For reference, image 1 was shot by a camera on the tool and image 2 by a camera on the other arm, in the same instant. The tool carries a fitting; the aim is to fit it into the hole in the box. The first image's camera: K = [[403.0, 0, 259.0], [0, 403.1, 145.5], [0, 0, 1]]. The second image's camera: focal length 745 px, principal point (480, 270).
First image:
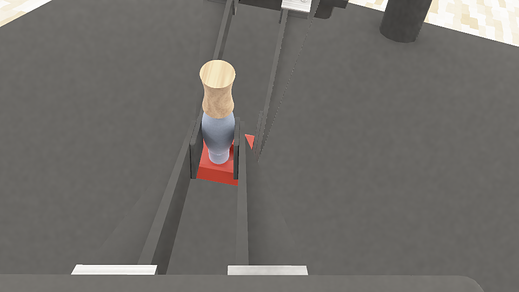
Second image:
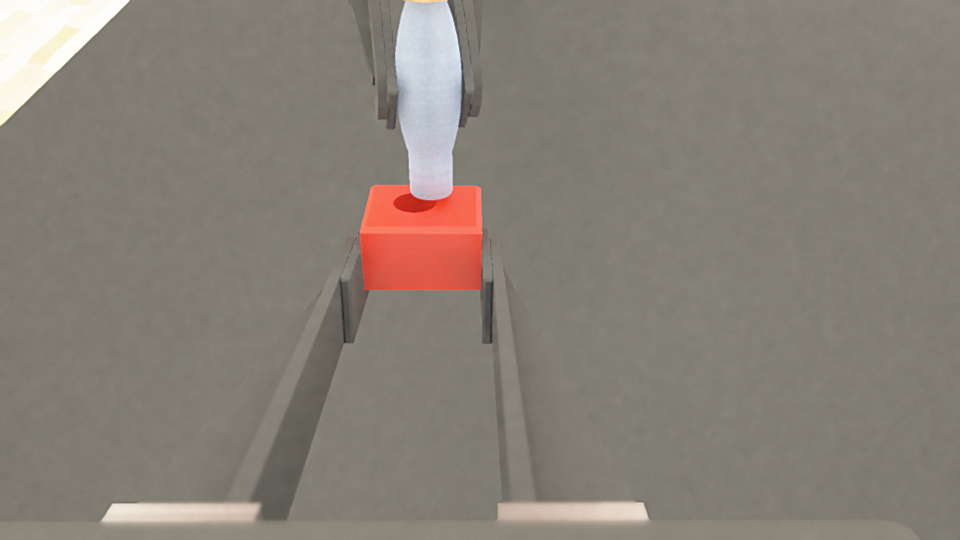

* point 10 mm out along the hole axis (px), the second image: (413, 162)
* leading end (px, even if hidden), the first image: (218, 155)
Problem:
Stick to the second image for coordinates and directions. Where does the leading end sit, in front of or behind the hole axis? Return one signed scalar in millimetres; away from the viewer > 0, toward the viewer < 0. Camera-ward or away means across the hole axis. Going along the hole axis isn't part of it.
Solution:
3.1
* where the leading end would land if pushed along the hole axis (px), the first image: (219, 156)
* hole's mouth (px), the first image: (227, 152)
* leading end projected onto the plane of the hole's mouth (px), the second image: (431, 196)
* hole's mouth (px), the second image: (415, 202)
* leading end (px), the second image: (431, 191)
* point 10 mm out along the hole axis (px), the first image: (228, 142)
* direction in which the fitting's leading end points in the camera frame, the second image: [-0.01, 0.85, 0.53]
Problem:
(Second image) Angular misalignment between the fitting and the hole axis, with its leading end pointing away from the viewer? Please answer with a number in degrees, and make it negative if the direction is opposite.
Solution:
-1
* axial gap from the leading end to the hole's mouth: 1.3 mm
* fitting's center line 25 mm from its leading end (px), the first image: (218, 129)
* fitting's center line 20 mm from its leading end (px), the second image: (429, 108)
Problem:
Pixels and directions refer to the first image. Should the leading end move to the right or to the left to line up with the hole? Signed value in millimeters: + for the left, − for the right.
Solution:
-4.3
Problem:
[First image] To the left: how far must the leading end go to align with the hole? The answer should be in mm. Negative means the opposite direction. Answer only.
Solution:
-4.3
